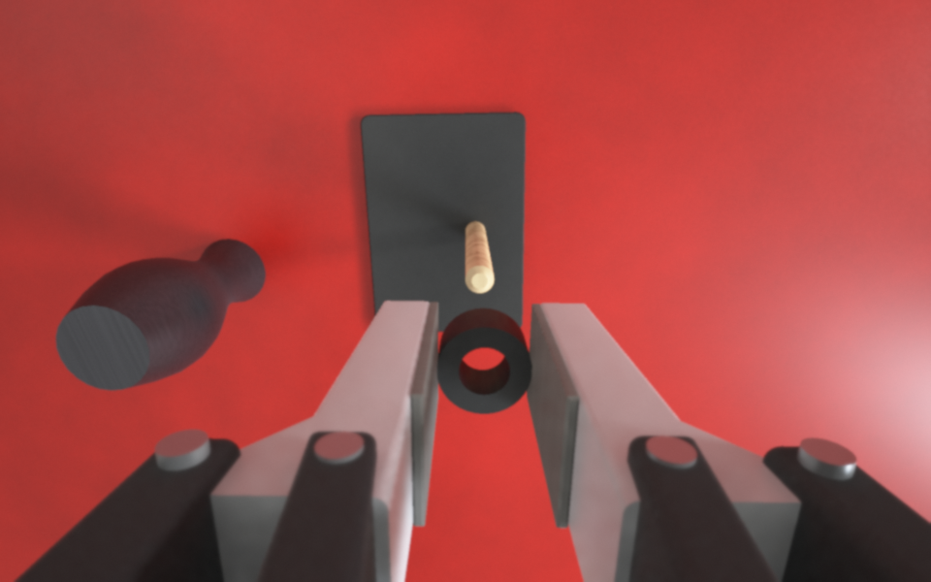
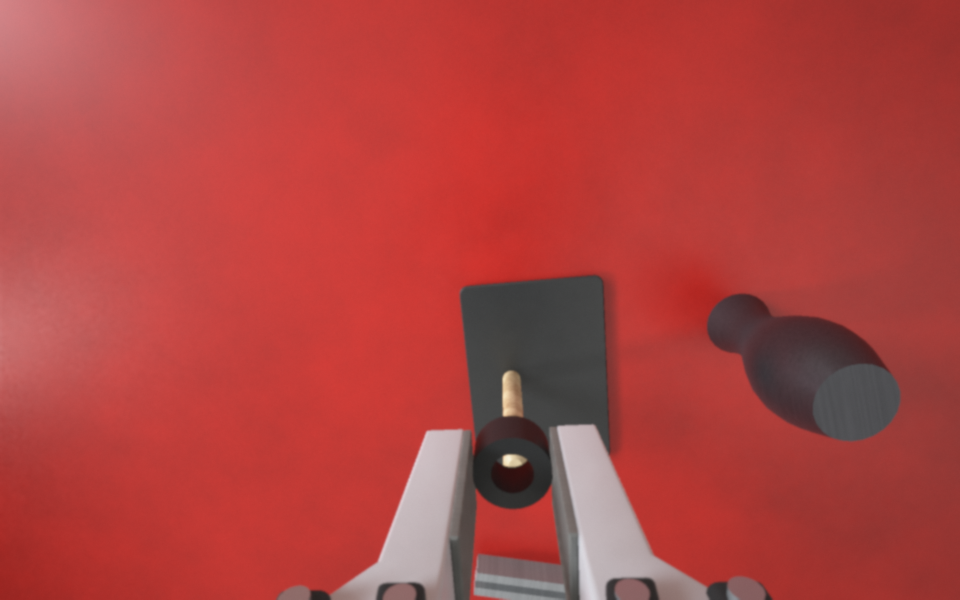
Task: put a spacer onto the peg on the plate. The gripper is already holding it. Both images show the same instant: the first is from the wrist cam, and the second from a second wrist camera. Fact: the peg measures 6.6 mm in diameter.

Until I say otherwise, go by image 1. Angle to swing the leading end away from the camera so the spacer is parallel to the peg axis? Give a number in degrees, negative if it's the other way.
0.0
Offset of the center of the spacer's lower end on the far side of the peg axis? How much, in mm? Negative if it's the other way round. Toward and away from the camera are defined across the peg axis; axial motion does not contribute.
12
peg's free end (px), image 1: [479, 281]
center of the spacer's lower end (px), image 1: [482, 348]
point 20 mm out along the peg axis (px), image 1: [482, 310]
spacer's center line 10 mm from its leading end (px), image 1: [484, 369]
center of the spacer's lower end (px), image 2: [511, 448]
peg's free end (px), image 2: [515, 465]
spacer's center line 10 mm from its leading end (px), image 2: [512, 471]
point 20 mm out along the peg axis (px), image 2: [517, 511]
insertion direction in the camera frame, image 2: [0.04, -0.25, 0.97]
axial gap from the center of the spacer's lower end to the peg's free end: 11 mm
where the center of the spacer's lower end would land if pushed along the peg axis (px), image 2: [511, 426]
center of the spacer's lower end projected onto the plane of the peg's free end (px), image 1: [481, 328]
